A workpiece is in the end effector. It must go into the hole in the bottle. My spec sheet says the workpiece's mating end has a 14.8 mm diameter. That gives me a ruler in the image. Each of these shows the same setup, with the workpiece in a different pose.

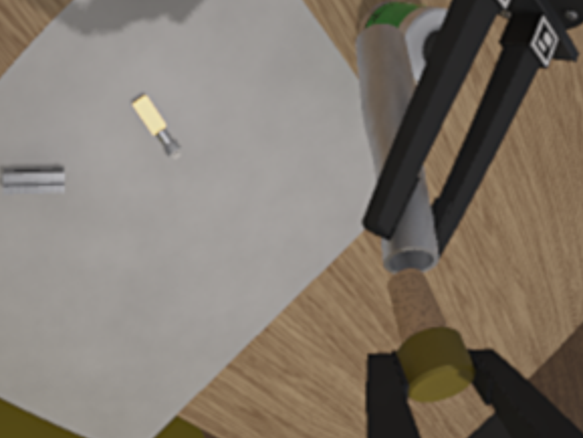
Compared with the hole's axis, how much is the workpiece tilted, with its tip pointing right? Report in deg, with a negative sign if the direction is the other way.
-10.9
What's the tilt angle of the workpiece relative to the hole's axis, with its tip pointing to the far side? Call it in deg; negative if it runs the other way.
10.3
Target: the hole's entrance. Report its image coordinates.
(411,261)
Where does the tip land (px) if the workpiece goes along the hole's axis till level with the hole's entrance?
(404,261)

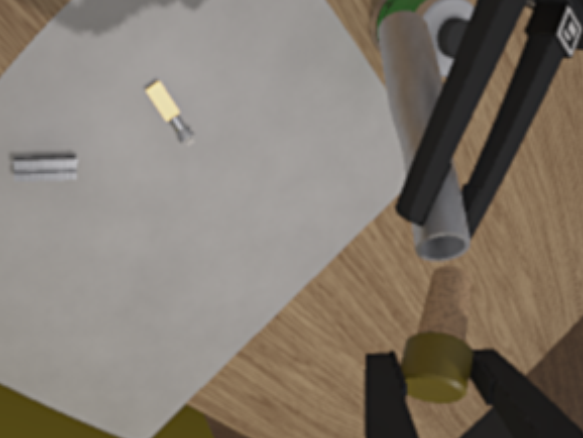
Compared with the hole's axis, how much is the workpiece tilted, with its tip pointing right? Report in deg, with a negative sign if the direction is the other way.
14.8
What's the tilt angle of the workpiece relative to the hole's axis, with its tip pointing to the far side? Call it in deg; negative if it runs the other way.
8.9
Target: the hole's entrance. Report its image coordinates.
(442,247)
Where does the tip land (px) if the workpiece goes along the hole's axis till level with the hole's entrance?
(446,244)

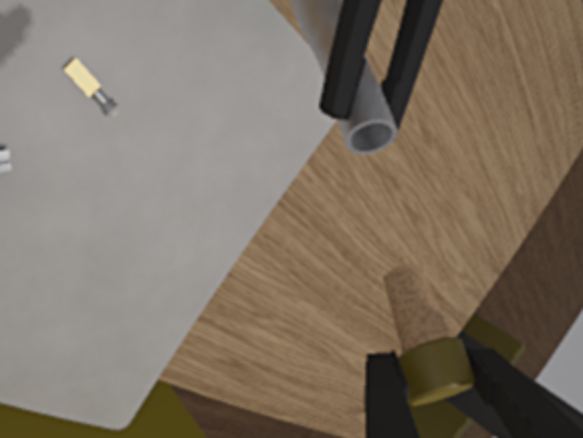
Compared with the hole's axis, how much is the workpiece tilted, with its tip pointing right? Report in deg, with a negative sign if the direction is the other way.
-1.1
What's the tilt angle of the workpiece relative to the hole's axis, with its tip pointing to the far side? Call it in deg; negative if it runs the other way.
-0.3
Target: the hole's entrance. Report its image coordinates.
(371,137)
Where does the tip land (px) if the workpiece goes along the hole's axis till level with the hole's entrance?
(361,147)

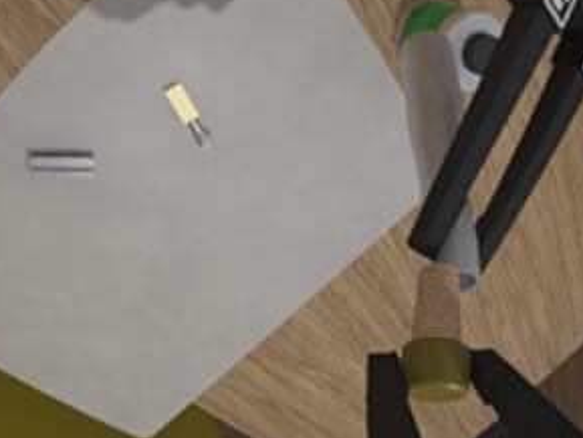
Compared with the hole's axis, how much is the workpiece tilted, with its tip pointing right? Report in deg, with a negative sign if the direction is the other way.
4.4
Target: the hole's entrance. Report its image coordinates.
(453,282)
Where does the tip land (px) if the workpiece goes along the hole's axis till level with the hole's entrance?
(438,270)

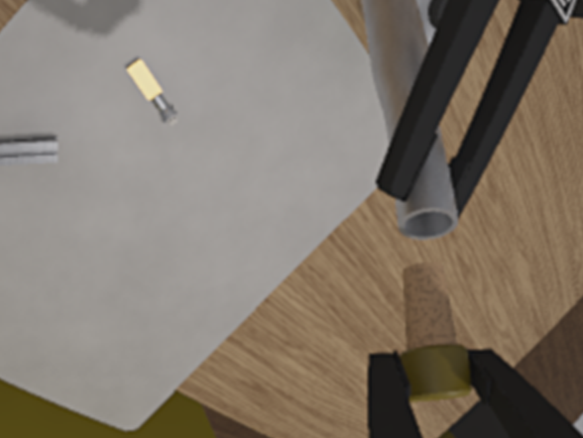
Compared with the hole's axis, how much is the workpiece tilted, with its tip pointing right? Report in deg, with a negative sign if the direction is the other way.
-0.1
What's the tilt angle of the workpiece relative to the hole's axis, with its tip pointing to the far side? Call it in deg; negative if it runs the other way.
-8.1
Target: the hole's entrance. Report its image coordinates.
(428,224)
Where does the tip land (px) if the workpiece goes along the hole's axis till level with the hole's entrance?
(418,233)

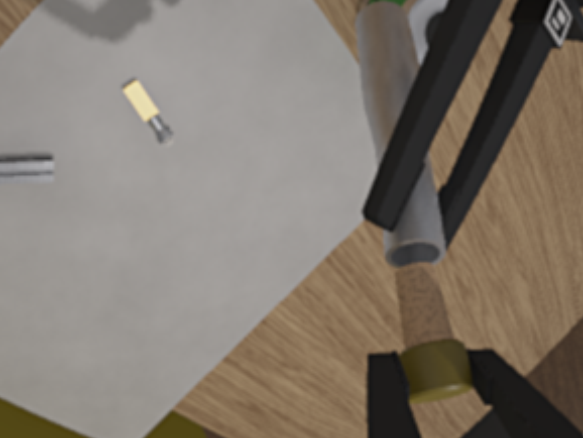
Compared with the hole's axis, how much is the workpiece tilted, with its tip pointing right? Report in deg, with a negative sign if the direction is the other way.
-5.3
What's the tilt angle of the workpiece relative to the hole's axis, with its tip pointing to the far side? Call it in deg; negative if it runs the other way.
-5.9
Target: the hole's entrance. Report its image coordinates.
(415,255)
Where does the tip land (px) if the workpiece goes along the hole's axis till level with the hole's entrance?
(413,262)

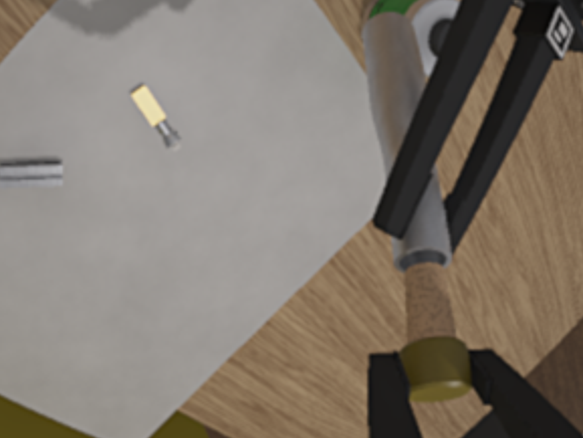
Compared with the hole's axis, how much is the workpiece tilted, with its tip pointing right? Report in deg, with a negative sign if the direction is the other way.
0.0
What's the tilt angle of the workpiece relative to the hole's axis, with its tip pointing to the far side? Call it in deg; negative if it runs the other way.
0.0
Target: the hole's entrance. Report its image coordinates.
(423,261)
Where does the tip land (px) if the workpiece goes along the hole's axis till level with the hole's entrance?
(423,261)

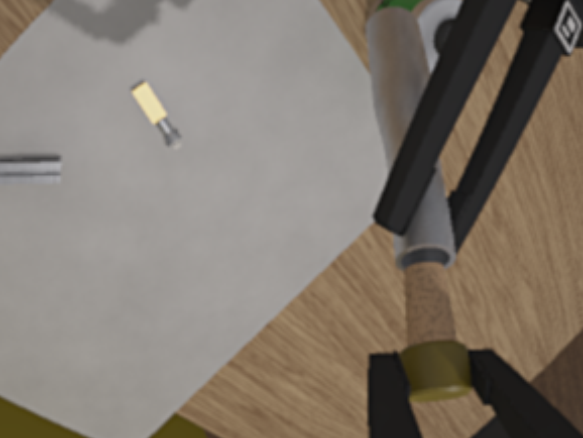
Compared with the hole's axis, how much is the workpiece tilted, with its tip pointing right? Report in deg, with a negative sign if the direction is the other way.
-0.5
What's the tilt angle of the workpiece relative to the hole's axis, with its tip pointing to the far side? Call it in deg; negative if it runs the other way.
-6.0
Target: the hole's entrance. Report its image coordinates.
(425,260)
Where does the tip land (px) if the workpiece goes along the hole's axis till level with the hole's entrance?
(423,266)
